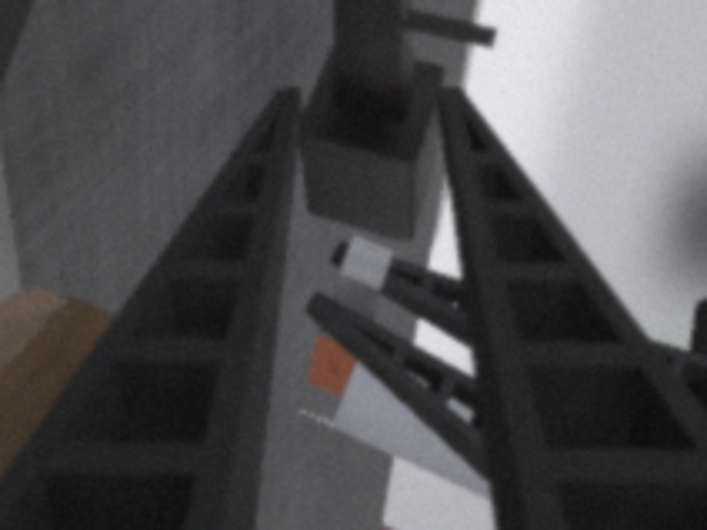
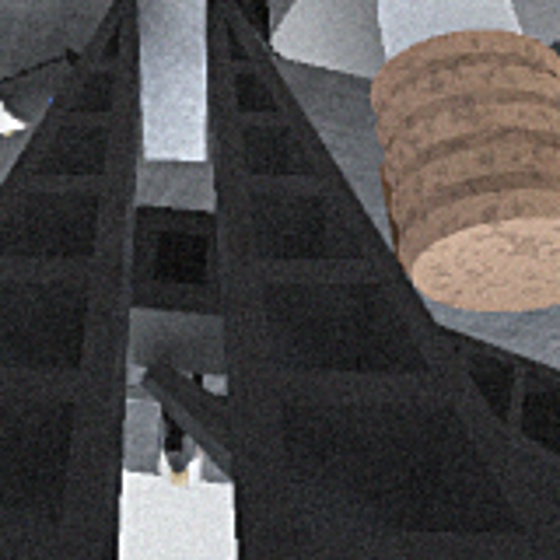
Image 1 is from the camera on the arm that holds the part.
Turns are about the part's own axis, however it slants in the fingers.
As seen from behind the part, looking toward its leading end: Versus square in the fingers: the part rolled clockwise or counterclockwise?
Clockwise

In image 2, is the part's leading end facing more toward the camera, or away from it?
Toward

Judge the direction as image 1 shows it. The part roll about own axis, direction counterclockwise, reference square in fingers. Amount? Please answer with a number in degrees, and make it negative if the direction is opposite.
-18

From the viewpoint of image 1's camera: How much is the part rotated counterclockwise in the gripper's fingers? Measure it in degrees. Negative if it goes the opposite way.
-18
